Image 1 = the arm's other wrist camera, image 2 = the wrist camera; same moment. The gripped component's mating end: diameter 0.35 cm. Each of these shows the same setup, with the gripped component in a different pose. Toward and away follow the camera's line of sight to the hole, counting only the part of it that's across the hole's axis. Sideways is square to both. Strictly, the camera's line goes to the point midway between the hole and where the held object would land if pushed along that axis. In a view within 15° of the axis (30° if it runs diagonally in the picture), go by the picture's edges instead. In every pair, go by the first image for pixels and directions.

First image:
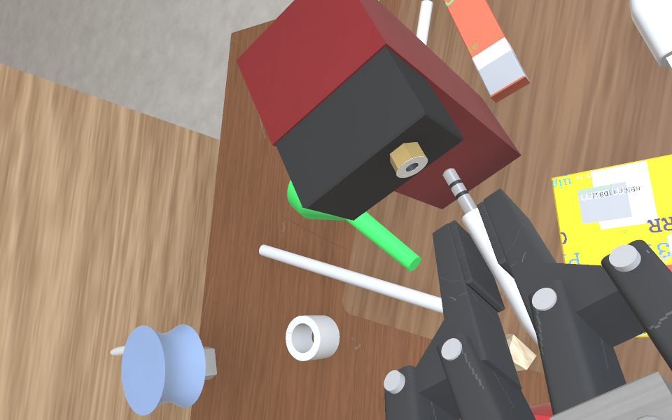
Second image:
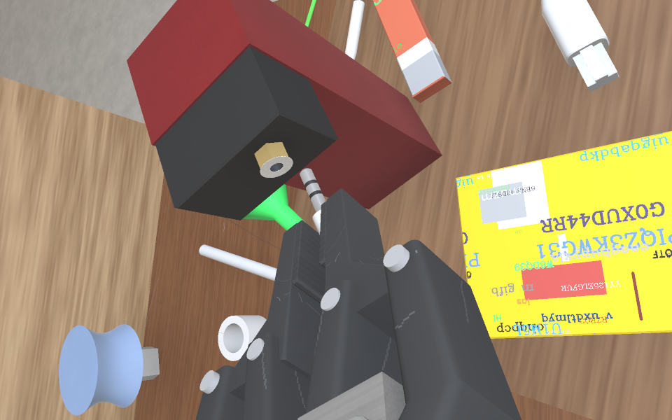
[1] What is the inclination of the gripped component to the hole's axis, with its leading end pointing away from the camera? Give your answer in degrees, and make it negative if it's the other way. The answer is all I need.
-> -1
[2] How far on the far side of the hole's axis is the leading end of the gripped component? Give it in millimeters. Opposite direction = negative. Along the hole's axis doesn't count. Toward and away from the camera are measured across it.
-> -3.1
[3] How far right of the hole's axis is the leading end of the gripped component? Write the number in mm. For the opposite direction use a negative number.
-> 7.9
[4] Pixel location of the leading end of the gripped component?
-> [447, 170]
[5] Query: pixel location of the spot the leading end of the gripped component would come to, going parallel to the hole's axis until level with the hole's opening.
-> [434, 148]

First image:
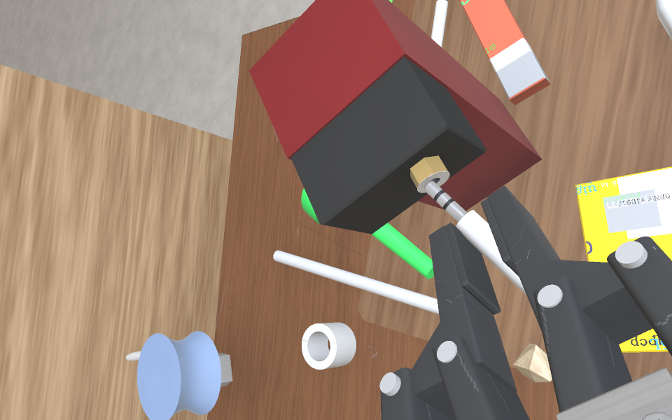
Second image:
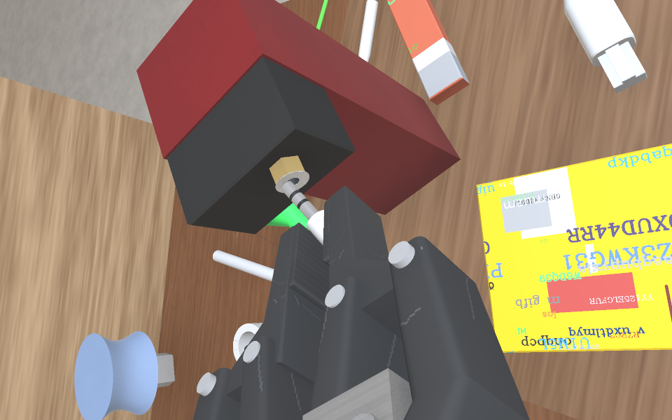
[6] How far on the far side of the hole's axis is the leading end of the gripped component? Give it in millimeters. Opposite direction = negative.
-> -1.5
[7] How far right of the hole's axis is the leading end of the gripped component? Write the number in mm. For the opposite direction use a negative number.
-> -1.7
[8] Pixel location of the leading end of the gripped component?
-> [427, 184]
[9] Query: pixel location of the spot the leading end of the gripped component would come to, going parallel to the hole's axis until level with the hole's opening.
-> [426, 183]

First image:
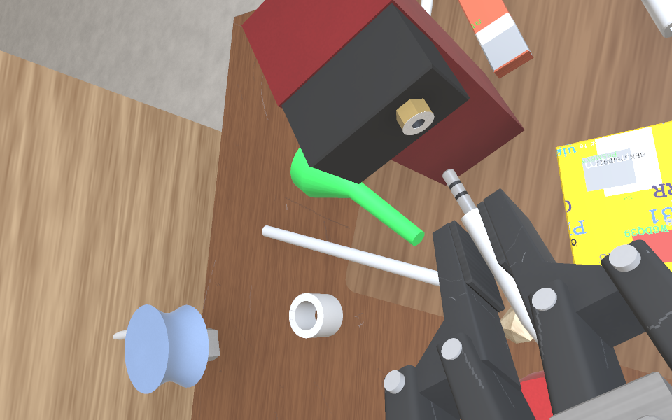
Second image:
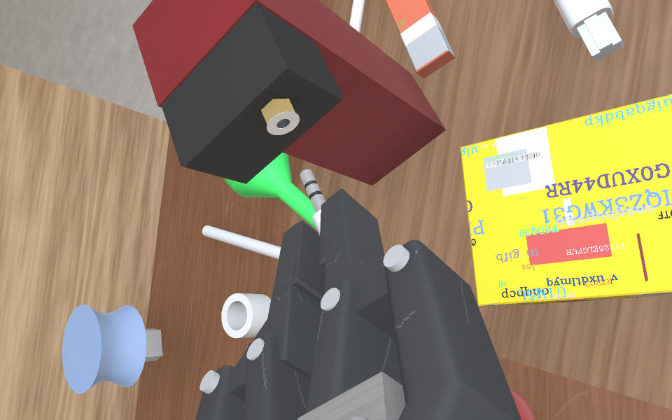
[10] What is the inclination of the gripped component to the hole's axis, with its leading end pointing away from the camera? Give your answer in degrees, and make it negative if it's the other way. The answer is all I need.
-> 0
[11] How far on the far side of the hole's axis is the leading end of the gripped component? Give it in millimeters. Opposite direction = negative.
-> 0.0
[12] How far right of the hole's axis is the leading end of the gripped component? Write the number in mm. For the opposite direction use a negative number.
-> 0.0
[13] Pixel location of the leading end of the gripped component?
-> [447, 171]
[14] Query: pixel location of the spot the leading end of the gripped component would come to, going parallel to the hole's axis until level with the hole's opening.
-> [418, 123]

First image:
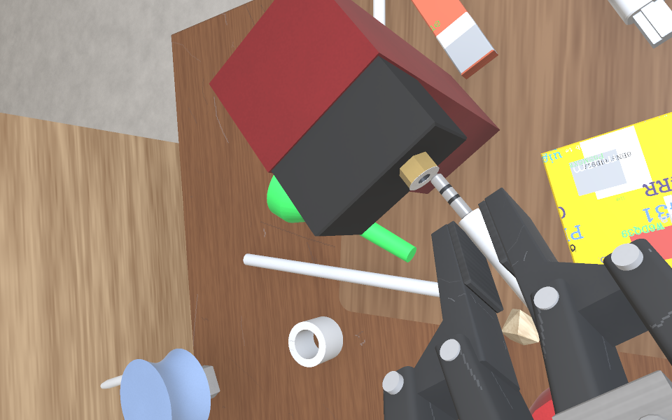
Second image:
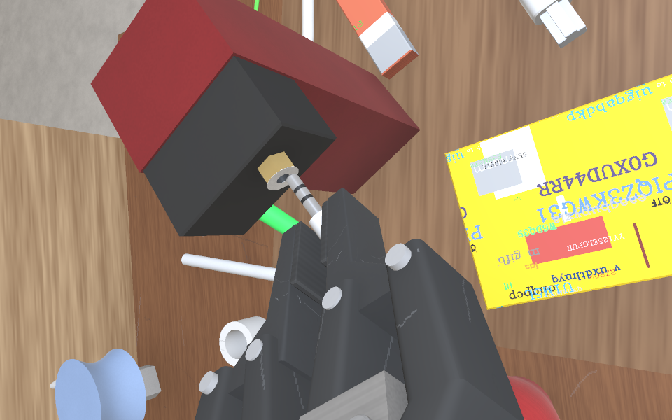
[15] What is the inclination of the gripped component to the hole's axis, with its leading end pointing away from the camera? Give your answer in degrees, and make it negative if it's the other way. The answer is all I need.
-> -2
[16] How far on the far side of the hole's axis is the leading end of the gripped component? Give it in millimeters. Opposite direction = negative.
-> -1.8
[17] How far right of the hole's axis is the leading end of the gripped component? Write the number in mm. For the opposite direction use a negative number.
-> 2.5
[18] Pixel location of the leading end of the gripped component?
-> [434, 176]
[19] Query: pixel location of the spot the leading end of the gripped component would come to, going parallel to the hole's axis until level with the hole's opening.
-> [430, 171]

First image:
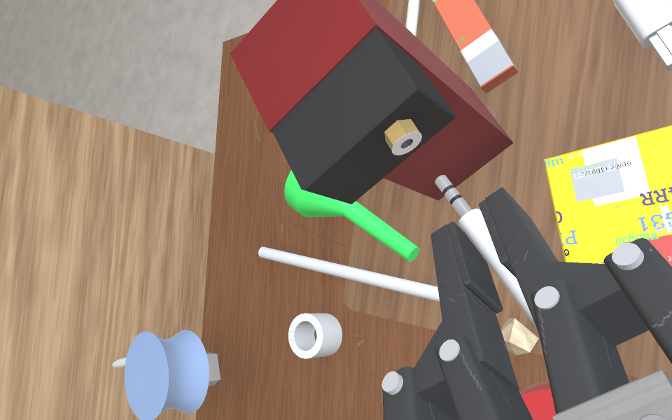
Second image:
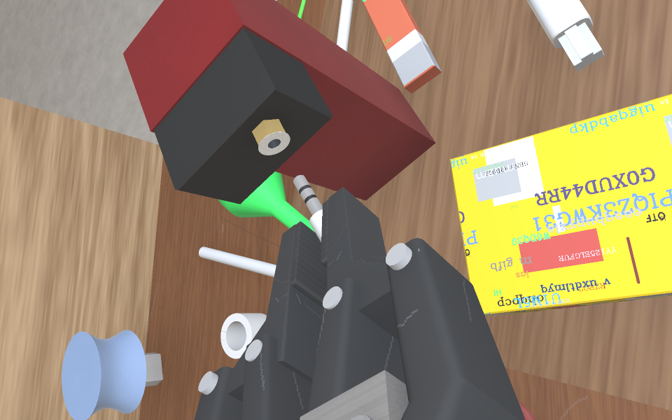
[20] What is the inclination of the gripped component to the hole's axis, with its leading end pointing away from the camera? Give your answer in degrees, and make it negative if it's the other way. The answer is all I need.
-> 1
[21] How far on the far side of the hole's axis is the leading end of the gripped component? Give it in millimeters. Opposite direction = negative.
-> -2.0
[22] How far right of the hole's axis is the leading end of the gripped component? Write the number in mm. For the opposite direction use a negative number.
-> 2.3
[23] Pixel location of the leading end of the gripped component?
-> [439, 178]
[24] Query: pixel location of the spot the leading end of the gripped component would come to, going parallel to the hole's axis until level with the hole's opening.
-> [411, 136]

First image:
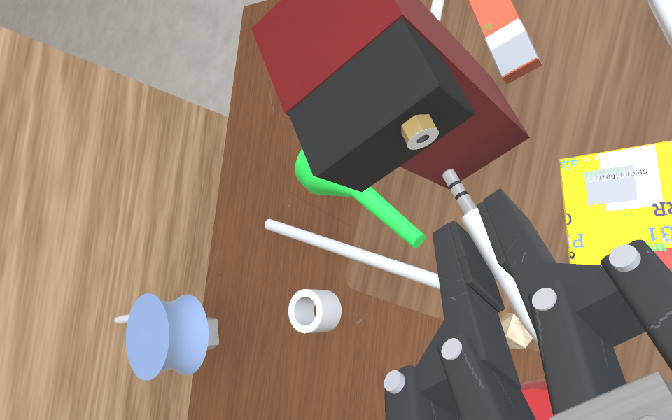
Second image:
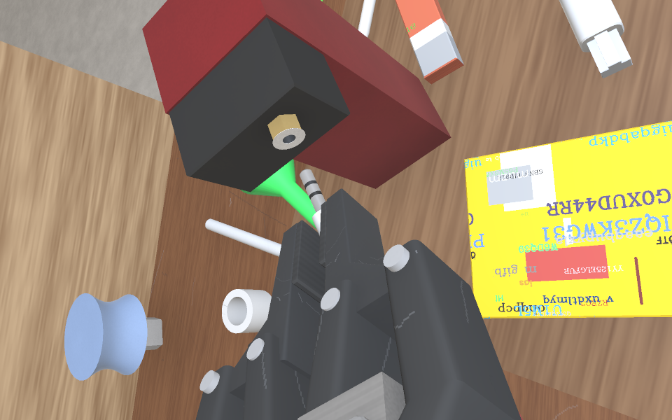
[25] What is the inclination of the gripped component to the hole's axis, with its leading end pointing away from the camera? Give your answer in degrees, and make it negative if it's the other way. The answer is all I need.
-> 1
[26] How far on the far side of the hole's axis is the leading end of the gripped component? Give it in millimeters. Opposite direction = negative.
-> -3.3
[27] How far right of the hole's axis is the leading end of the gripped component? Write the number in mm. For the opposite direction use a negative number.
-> 1.7
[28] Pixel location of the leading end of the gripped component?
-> [447, 171]
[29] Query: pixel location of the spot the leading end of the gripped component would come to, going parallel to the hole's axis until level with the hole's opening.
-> [425, 131]
